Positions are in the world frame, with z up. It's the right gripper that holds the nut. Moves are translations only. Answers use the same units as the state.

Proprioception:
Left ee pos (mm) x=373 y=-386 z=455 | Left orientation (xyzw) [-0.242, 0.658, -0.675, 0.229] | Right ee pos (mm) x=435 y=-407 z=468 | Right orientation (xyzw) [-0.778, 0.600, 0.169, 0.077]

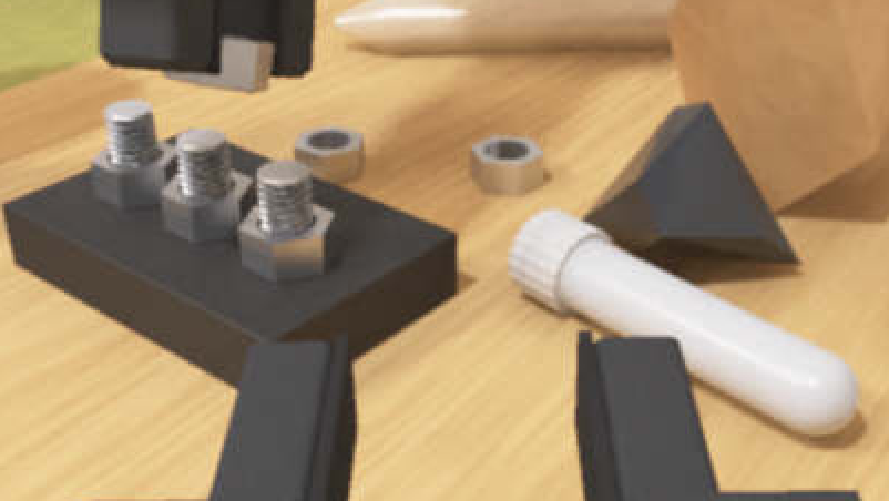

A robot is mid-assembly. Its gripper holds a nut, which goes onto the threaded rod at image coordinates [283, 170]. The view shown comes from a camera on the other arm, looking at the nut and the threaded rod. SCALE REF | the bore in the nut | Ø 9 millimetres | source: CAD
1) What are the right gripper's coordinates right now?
x=435 y=-407 z=468

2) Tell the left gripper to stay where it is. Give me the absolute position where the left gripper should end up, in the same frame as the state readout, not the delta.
x=373 y=-386 z=455
